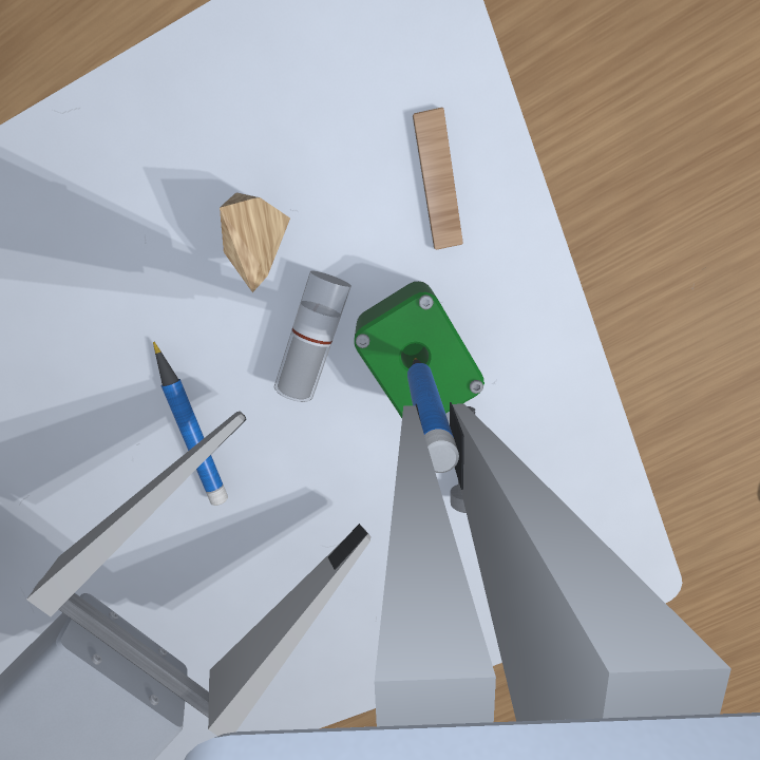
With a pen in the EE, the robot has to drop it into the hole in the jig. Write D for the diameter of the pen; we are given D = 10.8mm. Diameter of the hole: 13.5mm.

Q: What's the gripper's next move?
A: It's lined up and straight, so slide it straight in.
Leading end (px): [415, 358]
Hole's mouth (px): [414, 357]
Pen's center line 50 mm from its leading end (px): [424, 395]
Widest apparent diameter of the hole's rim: 28 px
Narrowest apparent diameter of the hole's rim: 26 px
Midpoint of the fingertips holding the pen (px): [433, 427]
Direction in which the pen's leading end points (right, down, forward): [-0.01, -0.33, 0.94]
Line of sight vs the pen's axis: 17°
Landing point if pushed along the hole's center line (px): [415, 357]
